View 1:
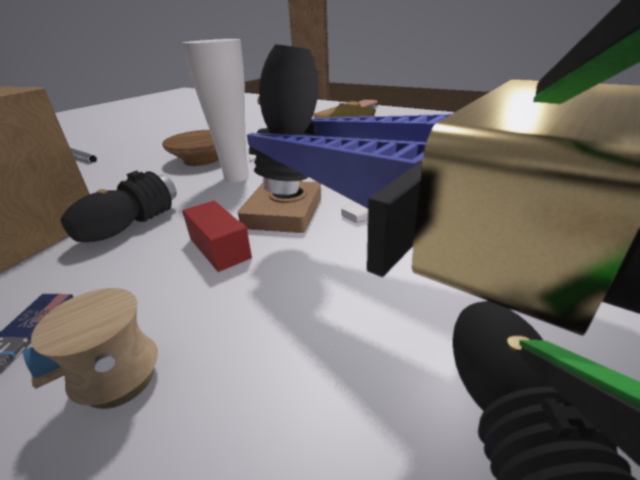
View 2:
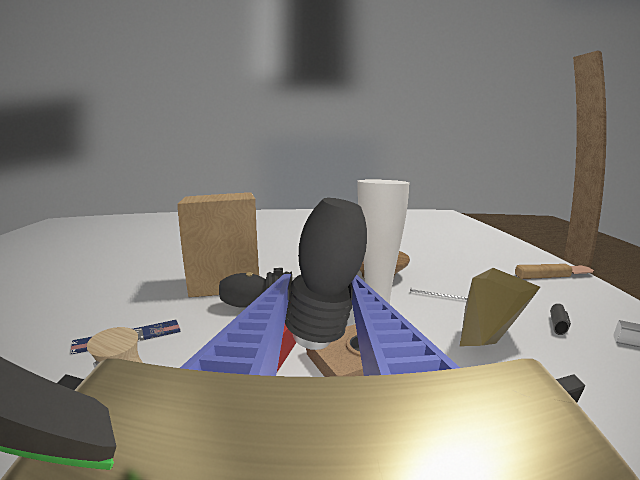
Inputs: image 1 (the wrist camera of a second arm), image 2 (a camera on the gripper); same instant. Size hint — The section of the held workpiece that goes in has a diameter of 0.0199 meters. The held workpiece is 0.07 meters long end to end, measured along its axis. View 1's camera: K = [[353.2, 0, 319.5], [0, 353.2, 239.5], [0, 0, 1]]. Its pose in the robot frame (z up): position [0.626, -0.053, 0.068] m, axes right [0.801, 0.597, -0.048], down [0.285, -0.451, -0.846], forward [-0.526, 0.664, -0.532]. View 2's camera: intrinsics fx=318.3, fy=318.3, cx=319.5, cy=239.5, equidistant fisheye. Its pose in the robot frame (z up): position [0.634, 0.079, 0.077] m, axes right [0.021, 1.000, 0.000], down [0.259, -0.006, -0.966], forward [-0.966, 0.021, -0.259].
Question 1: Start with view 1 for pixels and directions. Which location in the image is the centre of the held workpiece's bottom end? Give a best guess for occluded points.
(280, 188)
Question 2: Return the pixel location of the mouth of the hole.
(288, 192)
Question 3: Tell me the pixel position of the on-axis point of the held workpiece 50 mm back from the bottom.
(288, 92)
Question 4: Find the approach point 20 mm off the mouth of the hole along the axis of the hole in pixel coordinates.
(285, 164)
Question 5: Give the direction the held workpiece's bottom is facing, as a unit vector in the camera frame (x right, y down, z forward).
[-0.13, 0.89, 0.44]
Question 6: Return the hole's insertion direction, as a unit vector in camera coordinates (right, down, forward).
[0.05, 0.85, 0.53]
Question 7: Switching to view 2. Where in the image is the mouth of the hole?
(367, 342)
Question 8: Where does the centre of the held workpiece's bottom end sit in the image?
(311, 337)
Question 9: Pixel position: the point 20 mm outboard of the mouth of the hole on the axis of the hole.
(369, 314)
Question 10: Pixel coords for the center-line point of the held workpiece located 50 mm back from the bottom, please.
(332, 246)
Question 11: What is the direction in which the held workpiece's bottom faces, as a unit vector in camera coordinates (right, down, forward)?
[-0.19, 0.92, 0.33]
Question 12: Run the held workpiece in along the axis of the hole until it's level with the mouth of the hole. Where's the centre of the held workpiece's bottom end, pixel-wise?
(312, 370)
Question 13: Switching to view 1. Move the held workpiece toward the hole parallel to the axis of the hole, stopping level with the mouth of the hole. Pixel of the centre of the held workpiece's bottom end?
(284, 222)
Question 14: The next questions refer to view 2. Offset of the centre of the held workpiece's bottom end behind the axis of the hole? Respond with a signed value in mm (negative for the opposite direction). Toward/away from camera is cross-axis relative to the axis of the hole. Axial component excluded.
-29.8
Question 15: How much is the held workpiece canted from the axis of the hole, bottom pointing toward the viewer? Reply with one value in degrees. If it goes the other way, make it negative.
-4
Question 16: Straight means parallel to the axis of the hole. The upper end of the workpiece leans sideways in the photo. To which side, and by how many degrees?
Right, 11°
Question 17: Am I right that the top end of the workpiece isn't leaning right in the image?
No
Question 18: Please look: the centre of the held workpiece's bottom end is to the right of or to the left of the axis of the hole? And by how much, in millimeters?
Left, 30.9 mm
